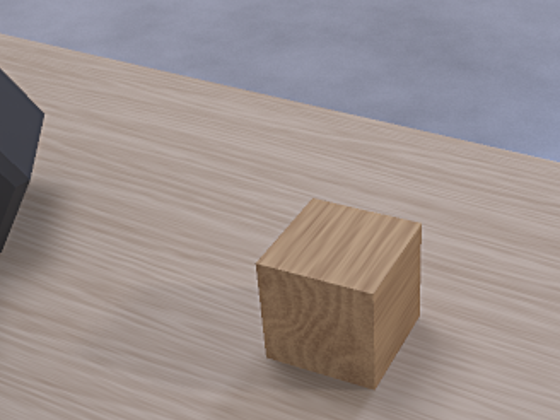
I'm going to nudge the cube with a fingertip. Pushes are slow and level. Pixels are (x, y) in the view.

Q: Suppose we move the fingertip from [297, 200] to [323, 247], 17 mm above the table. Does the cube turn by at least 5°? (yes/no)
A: no
